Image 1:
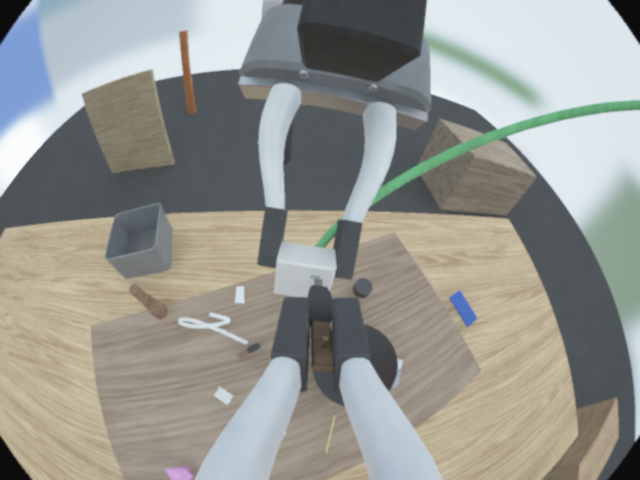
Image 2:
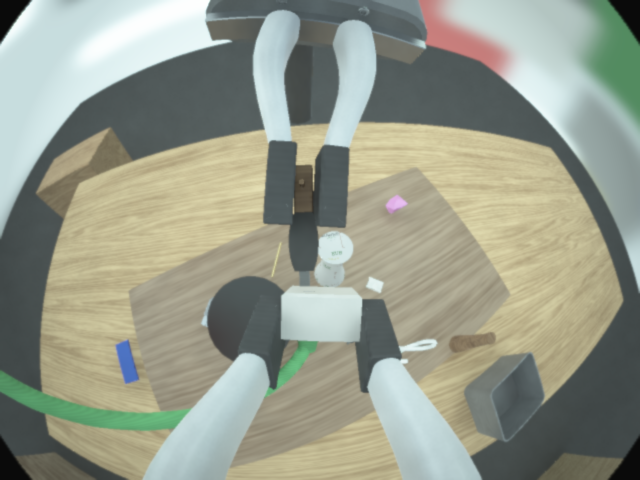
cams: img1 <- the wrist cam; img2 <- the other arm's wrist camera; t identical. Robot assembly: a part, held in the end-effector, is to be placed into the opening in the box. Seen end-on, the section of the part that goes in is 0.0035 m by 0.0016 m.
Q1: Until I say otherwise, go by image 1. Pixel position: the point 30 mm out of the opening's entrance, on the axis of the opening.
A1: (312, 331)
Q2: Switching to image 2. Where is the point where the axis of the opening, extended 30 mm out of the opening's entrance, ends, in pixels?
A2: (311, 205)
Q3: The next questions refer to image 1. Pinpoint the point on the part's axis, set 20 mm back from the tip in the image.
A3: (319, 314)
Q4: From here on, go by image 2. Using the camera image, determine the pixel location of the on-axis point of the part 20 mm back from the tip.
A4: (303, 228)
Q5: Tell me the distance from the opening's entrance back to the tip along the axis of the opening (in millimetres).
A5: 2
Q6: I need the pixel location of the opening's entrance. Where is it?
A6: (309, 291)
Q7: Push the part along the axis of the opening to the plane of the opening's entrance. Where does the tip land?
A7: (304, 291)
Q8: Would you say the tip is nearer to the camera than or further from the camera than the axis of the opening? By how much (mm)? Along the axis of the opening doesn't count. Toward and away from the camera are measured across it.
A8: 0 mm
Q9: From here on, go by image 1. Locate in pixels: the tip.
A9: (318, 280)
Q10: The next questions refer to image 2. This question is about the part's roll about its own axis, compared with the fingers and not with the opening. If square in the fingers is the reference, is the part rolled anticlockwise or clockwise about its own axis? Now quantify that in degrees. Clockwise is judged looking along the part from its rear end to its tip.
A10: Unclear from this view: somewhere between 29.0° clockwise and 10.0° anticlockwise. I'd look again from closer, or from another side.
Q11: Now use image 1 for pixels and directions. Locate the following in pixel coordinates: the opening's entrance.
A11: (314, 277)
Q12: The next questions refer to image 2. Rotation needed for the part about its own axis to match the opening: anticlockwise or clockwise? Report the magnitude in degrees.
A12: Can't tell exactly from this view: somewhere between 24.0° clockwise and 15.0° anticlockwise. A closer look or another angle would help.
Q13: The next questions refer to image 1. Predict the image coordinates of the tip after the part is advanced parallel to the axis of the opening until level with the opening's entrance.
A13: (318, 277)
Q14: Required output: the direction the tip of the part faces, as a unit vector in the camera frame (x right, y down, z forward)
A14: [-0.04, -0.52, 0.86]
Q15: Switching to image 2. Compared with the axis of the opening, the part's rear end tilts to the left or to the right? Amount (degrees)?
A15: 2.9° left
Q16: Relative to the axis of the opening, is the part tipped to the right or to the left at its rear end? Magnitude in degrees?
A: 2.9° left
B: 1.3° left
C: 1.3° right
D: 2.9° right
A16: A
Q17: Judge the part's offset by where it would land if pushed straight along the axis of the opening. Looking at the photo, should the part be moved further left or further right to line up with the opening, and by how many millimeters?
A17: Further right, 2 mm
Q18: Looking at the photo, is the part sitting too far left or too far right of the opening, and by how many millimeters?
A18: Too far left, 2 mm
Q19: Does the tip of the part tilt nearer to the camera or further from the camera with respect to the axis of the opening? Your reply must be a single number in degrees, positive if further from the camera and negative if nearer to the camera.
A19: -0.4
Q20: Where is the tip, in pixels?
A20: (304, 286)
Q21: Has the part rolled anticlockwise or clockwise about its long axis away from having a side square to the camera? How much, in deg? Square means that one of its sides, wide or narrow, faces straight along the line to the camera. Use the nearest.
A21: Unclear from this view: probably between 38.0° clockwise and 8.0° anticlockwise. A closer look or another angle would help.
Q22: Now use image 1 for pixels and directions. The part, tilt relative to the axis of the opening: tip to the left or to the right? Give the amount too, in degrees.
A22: 2.9° left
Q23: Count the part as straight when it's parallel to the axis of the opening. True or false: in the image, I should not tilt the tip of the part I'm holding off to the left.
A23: True
